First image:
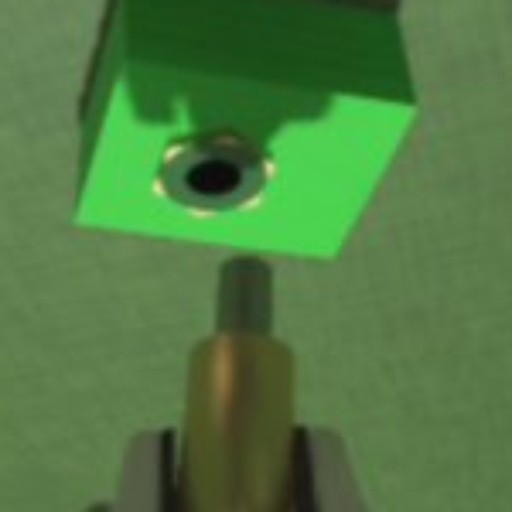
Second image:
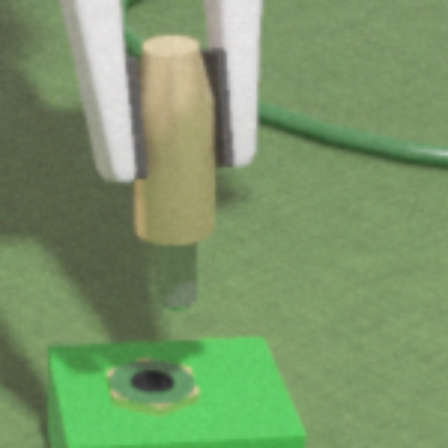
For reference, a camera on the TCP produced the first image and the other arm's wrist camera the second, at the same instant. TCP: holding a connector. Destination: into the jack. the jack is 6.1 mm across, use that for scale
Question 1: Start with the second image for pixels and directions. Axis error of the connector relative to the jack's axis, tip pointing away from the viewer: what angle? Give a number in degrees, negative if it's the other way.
2
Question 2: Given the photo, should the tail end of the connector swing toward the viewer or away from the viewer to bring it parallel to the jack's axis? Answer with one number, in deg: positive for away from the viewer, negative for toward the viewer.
2
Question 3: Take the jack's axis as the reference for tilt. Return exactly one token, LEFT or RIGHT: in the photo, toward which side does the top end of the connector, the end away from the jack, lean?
LEFT
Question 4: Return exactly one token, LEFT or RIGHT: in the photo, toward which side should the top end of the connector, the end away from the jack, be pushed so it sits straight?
RIGHT
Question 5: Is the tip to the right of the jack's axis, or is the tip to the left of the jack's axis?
Right
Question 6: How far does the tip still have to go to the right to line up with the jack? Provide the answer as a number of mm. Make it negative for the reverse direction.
-2.7
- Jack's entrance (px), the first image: (213, 177)
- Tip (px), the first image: (246, 265)
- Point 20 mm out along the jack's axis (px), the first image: (219, 338)
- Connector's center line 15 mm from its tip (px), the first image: (239, 396)
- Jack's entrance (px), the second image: (152, 382)
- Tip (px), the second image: (176, 302)
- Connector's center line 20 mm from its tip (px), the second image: (173, 160)
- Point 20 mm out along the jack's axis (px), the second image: (158, 245)
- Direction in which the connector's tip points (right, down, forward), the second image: [0.03, 0.82, 0.56]
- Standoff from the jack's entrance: 11.4 mm
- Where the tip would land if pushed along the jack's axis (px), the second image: (172, 378)
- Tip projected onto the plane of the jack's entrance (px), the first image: (241, 177)
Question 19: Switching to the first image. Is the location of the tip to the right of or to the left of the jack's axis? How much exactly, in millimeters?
2.9 mm right
